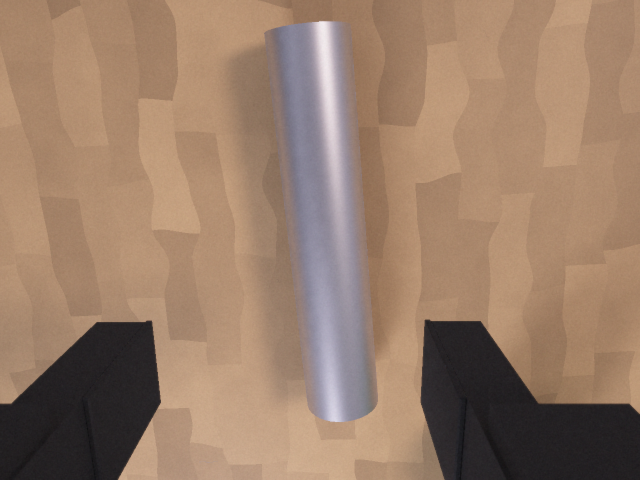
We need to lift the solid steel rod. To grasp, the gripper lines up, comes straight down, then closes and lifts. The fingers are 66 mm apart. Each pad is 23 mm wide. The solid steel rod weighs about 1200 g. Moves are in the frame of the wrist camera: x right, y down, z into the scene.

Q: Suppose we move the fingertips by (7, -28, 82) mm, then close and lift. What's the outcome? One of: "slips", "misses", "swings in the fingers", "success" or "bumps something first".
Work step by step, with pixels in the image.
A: Open fingertips: (239, 246) and (398, 245)
Their height above the table: 28 mm
Way in: clear.
The fingers overlap it by 6 mm from their tips.
They meet a corner or a slope.
That's too steep for friction to hold.
Answer: slips
